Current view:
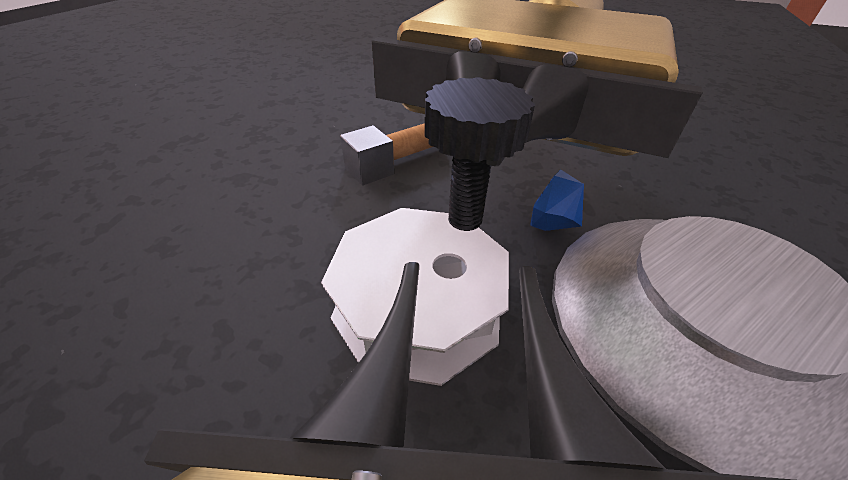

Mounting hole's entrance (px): (449, 265)
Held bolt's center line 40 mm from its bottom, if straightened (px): (478, 107)
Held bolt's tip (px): (465, 220)
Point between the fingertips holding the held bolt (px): (469, 155)

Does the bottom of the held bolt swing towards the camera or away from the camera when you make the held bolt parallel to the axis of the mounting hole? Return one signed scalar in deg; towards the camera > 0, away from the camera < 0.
0

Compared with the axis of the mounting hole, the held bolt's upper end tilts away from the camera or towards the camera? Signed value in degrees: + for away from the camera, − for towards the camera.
0
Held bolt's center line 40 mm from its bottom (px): (478, 107)
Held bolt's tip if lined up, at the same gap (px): (453, 221)
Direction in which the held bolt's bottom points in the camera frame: [-0.01, 0.72, 0.69]
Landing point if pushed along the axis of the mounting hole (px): (459, 264)

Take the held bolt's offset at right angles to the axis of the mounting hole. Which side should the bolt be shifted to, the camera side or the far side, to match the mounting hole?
The camera side, 1.2 mm.

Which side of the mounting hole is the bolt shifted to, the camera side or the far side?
The far side, 1.2 mm.
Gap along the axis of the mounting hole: 2.22 cm
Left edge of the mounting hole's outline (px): (432, 263)
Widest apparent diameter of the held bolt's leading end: 34 px
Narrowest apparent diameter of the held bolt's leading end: 22 px
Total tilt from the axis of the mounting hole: 0 degrees
